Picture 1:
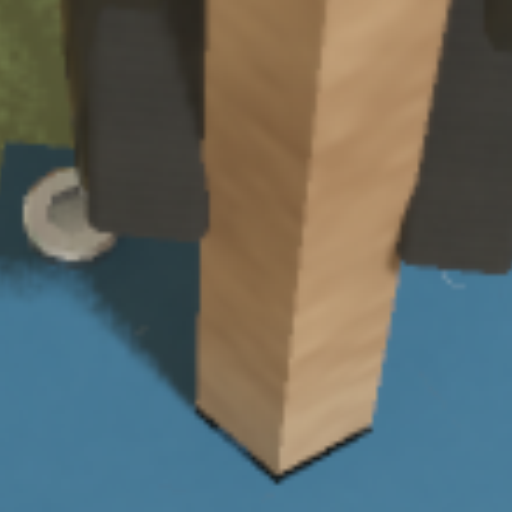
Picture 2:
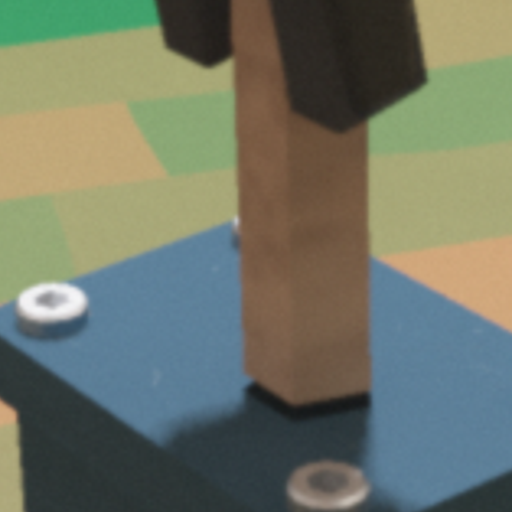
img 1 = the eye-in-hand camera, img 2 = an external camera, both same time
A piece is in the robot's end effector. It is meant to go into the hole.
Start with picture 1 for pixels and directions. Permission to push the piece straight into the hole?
Yes. It's lined up and straight, so push it straight in.
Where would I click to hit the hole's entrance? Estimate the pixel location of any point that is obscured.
[286, 395]
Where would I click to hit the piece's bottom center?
[287, 387]
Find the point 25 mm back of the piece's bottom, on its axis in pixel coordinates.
[302, 238]
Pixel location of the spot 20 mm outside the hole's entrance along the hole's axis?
[298, 280]
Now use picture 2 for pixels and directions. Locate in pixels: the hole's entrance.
[312, 387]
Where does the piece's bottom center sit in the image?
[312, 371]
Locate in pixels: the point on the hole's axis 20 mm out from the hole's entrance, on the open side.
[307, 183]
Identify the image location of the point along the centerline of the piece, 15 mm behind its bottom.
[309, 218]
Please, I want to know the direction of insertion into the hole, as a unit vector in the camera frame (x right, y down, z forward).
[0.07, 0.92, 0.40]
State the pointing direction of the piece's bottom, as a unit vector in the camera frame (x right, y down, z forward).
[0.07, 0.92, 0.40]
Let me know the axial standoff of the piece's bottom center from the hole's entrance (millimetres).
2
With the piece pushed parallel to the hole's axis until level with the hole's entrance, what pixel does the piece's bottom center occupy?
[313, 387]
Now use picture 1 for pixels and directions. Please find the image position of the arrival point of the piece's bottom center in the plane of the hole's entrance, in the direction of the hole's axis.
[286, 396]
